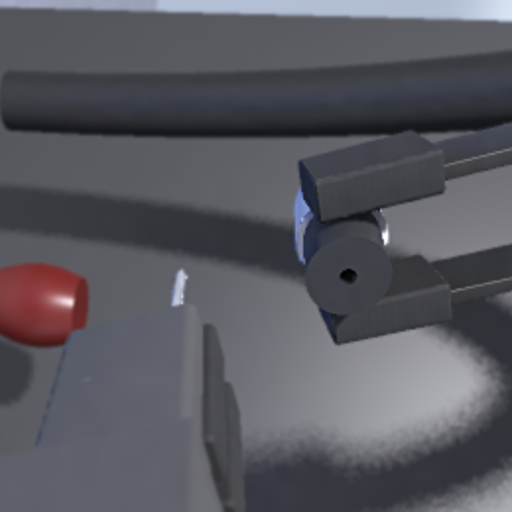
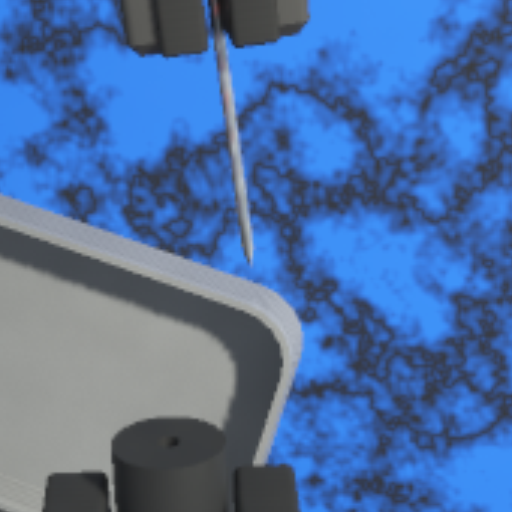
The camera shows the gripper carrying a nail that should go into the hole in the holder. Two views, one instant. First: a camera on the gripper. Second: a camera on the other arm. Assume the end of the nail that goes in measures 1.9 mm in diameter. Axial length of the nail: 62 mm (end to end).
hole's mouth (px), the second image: (168, 441)
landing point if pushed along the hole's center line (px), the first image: (190, 240)
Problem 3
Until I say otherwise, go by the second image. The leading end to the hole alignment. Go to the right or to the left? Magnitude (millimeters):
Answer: 13.1 mm left
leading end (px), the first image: (181, 269)
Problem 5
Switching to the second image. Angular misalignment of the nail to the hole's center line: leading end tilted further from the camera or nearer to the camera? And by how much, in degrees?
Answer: 0.7° further
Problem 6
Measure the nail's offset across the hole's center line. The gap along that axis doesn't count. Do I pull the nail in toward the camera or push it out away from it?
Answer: Pull it in toward the camera, 28.8 mm.
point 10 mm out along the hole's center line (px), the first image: (351, 296)
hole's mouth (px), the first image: (348, 276)
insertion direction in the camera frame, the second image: [0.03, 0.91, 0.42]
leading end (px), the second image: (250, 265)
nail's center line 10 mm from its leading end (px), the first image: (177, 296)
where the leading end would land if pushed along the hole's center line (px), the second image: (251, 358)
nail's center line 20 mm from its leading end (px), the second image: (233, 140)
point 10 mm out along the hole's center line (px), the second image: (165, 377)
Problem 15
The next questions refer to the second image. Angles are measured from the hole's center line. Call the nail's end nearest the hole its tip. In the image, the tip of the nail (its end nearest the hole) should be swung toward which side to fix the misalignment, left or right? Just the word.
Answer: left
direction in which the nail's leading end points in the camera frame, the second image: [0.14, 0.89, 0.43]
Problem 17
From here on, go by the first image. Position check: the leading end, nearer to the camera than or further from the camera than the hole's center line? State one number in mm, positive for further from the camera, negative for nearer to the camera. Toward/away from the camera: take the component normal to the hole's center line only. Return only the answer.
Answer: -7.5
